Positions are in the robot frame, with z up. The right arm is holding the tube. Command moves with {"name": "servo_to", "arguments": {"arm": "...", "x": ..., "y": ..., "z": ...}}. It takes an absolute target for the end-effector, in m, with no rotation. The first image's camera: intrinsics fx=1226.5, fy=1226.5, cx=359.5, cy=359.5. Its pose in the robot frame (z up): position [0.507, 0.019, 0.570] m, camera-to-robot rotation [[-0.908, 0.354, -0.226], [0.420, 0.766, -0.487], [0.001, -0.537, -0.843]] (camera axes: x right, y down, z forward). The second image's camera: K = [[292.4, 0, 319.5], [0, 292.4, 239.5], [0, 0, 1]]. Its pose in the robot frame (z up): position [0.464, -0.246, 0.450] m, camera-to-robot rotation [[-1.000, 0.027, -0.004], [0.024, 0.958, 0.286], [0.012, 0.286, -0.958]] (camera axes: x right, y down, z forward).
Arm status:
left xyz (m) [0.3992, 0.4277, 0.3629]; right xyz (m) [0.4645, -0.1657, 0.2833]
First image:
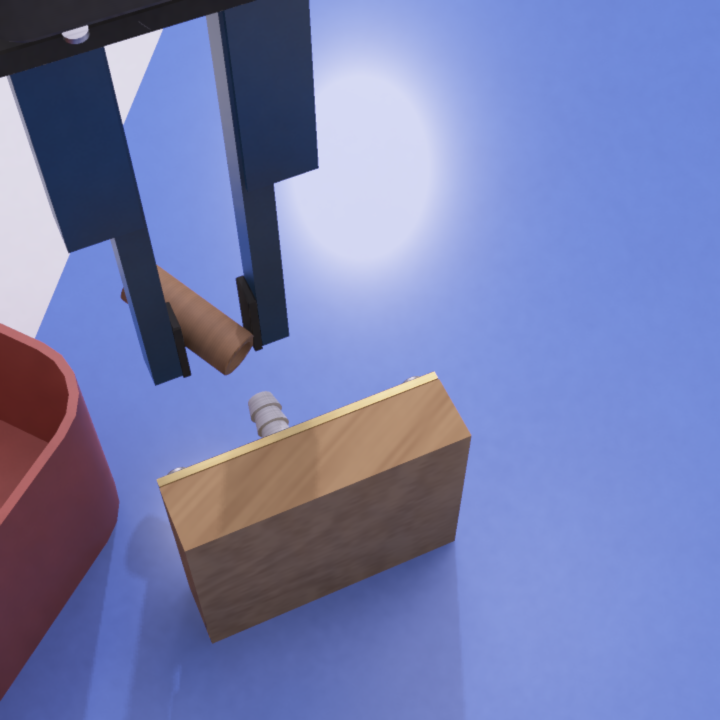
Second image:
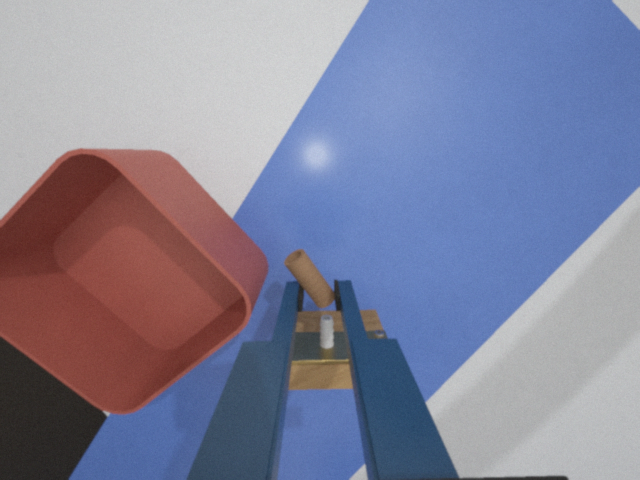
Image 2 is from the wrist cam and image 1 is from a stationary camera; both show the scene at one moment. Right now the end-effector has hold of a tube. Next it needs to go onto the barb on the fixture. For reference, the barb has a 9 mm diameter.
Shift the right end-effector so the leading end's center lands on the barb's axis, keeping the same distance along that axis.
{"name": "servo_to", "arguments": {"arm": "right", "x": 0.4643, "y": -0.1657, "z": 0.2811}}
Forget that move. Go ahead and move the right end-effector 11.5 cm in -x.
{"name": "servo_to", "arguments": {"arm": "right", "x": 0.3495, "y": -0.1657, "z": 0.2833}}
